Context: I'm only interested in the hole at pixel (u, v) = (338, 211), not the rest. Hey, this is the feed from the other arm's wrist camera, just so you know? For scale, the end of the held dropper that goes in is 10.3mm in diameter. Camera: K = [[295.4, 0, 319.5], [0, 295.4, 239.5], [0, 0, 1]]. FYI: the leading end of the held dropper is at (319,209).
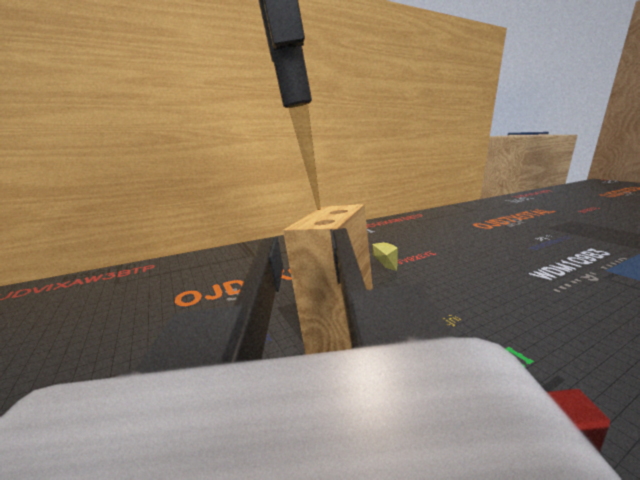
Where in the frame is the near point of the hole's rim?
(339,213)
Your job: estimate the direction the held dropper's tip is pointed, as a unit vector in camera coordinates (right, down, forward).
[0.19, 0.93, 0.32]
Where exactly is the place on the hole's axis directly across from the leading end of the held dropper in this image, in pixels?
(337,206)
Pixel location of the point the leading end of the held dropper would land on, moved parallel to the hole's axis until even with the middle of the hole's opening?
(319,215)
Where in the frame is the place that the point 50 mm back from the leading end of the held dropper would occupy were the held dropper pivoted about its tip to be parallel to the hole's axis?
(305,114)
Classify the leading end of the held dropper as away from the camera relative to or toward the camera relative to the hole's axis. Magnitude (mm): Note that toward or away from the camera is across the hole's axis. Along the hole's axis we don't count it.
Can't tell exactly from this view: probably between 11 mm toward and 1 mm away. I'd look again from closer, or from another side.
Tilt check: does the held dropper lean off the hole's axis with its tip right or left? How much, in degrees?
right, 3°
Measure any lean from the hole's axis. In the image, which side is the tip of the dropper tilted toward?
Right
